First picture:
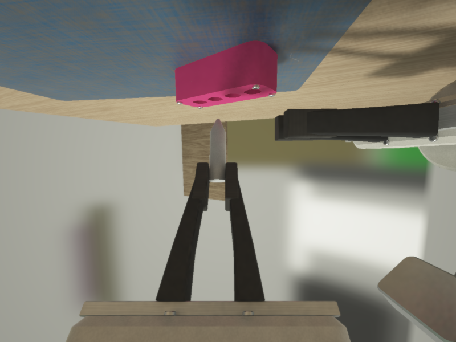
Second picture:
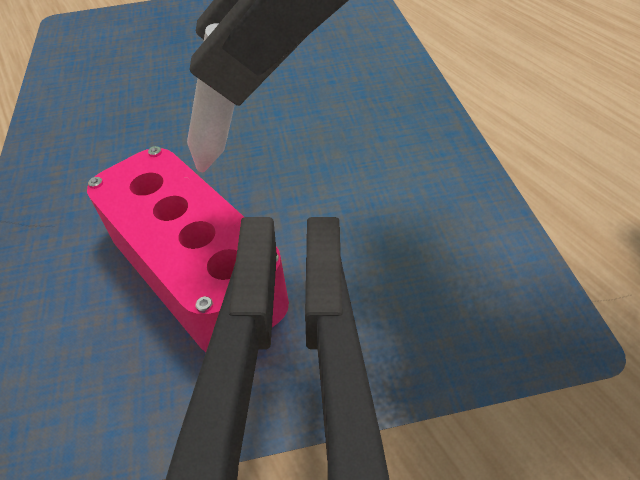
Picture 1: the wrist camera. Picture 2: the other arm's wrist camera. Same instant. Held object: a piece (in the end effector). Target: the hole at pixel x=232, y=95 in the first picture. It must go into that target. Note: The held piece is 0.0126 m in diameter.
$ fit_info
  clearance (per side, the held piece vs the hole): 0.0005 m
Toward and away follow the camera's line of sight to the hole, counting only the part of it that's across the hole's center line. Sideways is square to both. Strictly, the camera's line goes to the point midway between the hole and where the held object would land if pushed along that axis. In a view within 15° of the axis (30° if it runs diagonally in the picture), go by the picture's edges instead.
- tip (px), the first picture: (218, 119)
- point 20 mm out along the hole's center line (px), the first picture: (232, 120)
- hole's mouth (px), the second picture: (196, 234)
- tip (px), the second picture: (201, 169)
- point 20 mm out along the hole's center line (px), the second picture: (183, 195)
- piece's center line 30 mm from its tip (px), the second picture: (215, 98)
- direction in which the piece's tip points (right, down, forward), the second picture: [-0.30, 0.65, 0.69]
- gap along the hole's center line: 2.03 cm
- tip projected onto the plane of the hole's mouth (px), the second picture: (213, 209)
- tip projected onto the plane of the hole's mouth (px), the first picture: (217, 94)
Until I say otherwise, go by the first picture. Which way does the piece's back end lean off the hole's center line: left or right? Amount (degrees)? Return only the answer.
left, 1 degree
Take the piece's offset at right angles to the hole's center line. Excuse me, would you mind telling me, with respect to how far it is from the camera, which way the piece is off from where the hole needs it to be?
Too near the camera
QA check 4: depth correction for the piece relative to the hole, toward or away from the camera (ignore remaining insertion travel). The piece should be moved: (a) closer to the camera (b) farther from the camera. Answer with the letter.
b
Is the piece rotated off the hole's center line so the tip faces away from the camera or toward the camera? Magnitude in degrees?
away, 21 degrees
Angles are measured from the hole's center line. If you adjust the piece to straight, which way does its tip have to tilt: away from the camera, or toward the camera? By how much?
Toward the camera, 21 degrees
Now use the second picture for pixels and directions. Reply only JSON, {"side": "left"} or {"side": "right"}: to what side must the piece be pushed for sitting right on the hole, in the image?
{"side": "left"}
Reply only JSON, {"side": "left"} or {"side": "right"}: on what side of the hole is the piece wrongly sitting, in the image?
{"side": "right"}
